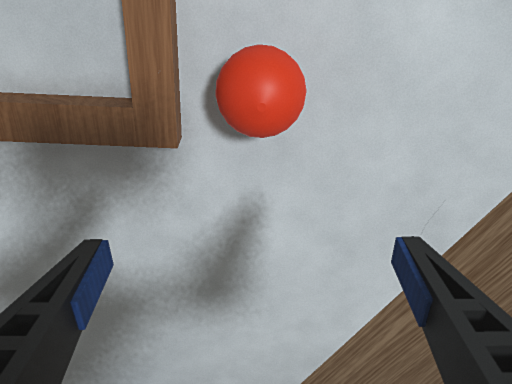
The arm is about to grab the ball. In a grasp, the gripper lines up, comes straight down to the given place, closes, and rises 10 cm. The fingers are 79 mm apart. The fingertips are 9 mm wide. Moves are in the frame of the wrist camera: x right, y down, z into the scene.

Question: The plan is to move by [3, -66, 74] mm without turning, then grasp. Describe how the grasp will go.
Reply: It's held firmly, and lifts cleanly.

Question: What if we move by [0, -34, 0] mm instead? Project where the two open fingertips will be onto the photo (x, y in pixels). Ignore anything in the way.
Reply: [111, 129] and [392, 126]
